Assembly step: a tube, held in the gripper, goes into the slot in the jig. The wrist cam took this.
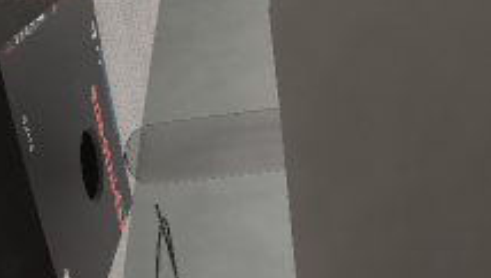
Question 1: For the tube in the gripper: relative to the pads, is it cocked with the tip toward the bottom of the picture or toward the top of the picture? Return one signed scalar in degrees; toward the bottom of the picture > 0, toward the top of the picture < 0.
1
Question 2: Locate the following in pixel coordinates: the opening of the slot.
[92, 164]
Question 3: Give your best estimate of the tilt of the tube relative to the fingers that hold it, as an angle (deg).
89
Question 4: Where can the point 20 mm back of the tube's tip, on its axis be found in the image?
[219, 146]
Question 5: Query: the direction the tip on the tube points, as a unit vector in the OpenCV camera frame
[-0.99, 0.13, 0.05]
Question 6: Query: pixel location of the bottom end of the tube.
[125, 158]
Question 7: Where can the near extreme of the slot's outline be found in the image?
[82, 165]
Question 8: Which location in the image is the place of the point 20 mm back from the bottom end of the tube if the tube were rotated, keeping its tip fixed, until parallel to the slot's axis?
[219, 149]
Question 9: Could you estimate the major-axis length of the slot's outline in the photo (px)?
70
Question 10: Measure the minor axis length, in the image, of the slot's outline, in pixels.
19
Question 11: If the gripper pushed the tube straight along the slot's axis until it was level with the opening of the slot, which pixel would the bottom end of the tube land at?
[94, 161]
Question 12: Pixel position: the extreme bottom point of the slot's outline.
[96, 199]
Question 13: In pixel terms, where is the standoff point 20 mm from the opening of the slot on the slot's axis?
[186, 155]
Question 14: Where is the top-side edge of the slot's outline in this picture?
[89, 129]
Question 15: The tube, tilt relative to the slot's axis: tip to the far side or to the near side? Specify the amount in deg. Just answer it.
2 deg to the near side
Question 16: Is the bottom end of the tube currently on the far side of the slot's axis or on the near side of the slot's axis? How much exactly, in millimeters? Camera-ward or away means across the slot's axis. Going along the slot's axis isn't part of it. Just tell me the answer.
1.3 mm to the far side
